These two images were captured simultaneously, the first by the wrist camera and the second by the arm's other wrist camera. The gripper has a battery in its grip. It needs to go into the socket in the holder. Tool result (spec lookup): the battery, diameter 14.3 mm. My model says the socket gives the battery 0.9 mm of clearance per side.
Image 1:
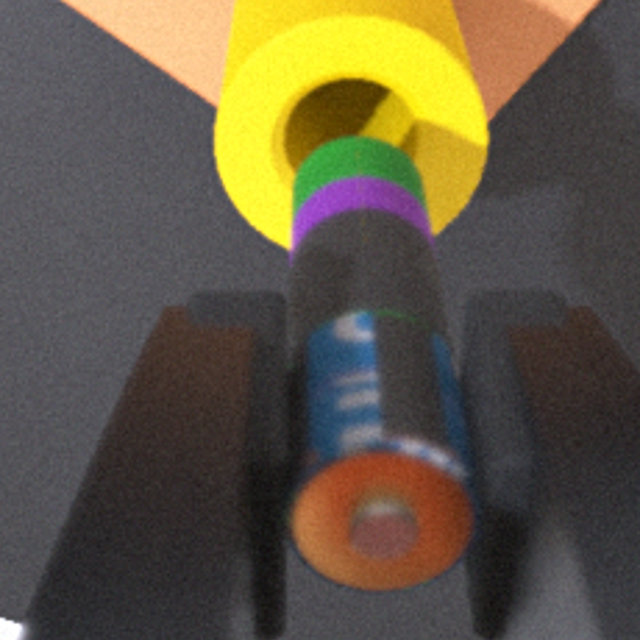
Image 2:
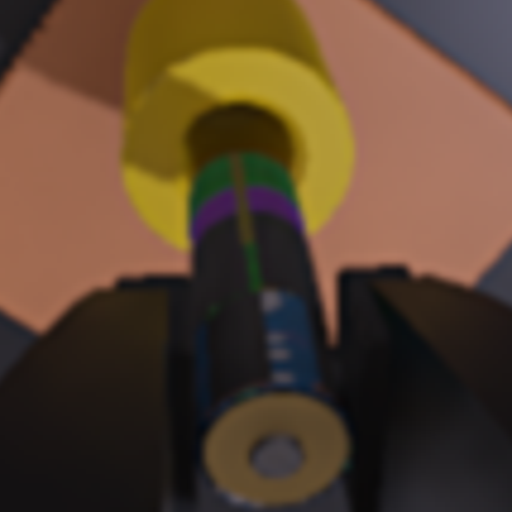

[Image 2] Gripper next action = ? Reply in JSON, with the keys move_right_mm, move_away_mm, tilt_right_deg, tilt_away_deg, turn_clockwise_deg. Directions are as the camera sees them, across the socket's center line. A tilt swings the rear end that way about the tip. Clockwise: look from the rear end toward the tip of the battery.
{"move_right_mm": 0.3, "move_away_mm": -0.3, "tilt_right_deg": 0, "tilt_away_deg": 0, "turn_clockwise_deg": 0}
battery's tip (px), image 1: (357, 194)
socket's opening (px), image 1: (351, 145)
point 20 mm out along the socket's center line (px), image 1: (357, 231)
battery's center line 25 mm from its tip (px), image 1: (367, 326)
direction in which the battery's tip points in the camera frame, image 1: [0.00, -0.43, 0.90]
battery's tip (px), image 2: (242, 203)
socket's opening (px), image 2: (238, 159)
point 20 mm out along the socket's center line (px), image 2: (248, 229)
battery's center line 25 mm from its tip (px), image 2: (257, 307)
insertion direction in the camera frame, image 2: [0.07, -0.40, 0.91]
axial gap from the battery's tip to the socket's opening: 12 mm
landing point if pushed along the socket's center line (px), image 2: (236, 161)
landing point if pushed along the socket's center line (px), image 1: (353, 143)
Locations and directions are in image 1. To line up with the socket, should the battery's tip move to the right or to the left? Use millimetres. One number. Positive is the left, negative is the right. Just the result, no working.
0
